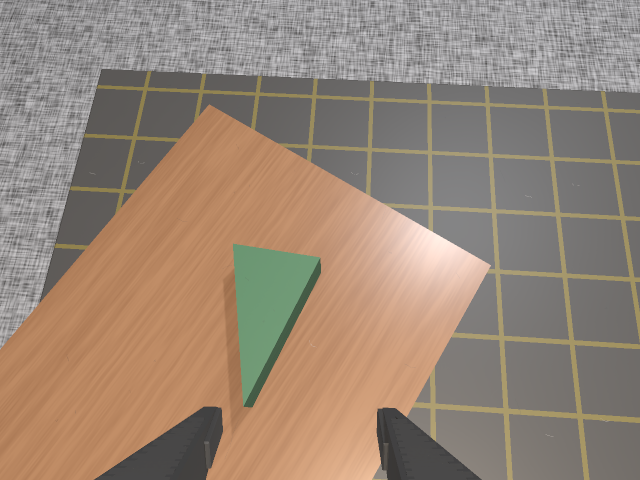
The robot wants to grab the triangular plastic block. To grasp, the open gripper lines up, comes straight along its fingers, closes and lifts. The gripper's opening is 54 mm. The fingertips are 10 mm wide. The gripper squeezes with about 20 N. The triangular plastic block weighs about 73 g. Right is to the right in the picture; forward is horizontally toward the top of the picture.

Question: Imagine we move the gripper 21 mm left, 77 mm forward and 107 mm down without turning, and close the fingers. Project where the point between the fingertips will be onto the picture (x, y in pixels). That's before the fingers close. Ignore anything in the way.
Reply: [275, 283]

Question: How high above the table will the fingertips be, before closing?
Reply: 23 mm

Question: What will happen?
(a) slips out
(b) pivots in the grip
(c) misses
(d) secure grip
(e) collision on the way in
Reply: d

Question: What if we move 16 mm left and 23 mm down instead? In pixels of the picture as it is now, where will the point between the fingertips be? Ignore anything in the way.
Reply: [261, 419]

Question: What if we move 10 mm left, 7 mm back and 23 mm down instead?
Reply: [277, 438]
